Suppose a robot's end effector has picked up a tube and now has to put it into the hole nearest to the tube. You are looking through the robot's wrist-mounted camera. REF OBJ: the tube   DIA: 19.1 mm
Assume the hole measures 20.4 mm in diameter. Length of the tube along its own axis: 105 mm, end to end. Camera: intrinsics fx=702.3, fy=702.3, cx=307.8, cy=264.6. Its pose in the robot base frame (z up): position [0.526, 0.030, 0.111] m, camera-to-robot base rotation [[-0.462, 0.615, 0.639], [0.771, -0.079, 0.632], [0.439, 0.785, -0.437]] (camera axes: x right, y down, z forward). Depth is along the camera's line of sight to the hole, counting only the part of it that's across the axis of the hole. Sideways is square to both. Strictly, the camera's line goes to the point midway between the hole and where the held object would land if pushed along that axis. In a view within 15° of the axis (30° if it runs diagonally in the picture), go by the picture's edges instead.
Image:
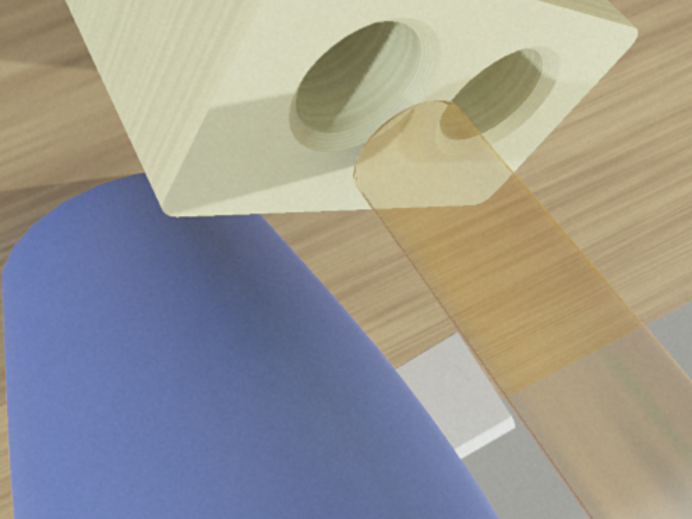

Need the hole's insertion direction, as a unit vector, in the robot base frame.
[0.00, 0.00, -1.00]
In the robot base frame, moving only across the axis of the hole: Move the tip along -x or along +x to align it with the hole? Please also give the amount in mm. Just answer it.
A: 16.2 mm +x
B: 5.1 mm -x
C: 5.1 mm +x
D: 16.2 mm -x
B
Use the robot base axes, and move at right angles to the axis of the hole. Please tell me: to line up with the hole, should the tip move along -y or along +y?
-y
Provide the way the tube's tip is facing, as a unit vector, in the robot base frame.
[0.03, -0.02, -1.00]
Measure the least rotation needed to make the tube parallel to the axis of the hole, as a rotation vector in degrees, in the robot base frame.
[1, 2, 0]
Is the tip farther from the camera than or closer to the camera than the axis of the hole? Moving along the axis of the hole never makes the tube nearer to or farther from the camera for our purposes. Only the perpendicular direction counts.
farther
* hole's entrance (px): [366, 90]
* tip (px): [404, 145]
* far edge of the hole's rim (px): [387, 121]
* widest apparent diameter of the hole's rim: 146 px
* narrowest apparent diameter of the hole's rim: 83 px
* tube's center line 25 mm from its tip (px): [502, 272]
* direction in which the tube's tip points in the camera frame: [-0.47, -0.76, 0.44]
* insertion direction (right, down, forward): [-0.44, -0.78, 0.44]
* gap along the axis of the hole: 5.6 mm
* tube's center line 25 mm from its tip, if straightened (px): [496, 276]
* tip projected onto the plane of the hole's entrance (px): [386, 119]
